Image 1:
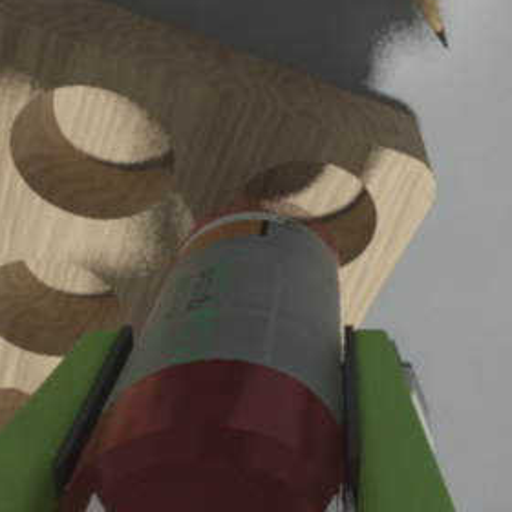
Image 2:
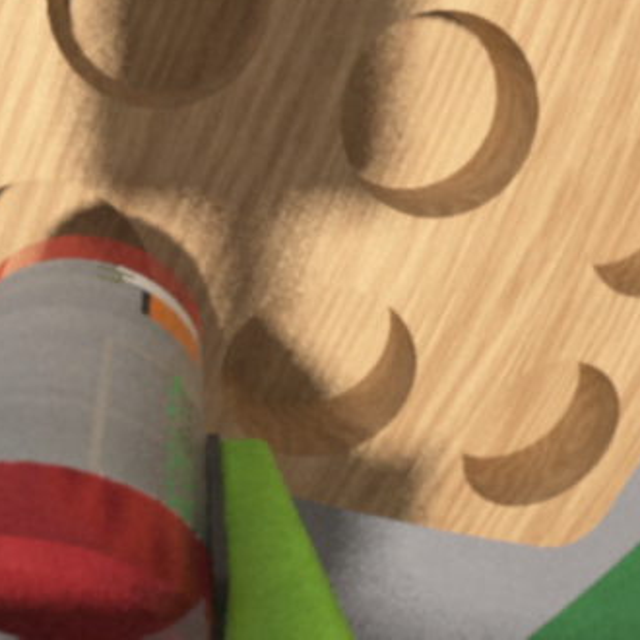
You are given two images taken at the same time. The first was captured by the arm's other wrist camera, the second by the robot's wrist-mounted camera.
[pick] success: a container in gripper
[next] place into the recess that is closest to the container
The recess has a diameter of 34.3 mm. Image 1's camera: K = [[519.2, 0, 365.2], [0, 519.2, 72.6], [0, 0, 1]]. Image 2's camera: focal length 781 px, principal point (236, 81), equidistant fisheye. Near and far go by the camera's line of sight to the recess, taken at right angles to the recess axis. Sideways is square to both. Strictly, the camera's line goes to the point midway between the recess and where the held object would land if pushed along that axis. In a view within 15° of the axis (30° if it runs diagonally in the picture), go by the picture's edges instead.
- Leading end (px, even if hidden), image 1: (261, 262)
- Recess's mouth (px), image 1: (305, 221)
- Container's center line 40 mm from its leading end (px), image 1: (224, 437)
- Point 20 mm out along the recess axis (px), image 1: (300, 288)
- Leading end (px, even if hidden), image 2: (89, 325)
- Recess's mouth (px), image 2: (47, 280)
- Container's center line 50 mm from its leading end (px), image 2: (41, 615)
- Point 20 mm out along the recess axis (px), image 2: (24, 333)
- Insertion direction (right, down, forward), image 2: [-0.07, -0.13, 0.99]
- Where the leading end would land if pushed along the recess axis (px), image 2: (98, 288)
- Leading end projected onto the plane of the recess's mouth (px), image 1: (269, 217)
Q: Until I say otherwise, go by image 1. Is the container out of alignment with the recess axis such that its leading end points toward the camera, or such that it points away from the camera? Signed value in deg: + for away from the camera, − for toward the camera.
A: 10.4
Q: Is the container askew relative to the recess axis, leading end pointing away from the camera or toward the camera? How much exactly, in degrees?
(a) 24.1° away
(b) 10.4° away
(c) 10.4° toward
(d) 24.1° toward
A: b
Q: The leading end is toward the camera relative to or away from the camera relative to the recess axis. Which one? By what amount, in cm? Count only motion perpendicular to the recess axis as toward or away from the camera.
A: Toward, 0.02 cm
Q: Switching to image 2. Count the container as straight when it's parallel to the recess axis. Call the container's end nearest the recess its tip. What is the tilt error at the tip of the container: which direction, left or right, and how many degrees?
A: Left, 3.1°
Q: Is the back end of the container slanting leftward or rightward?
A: It slants rightward.
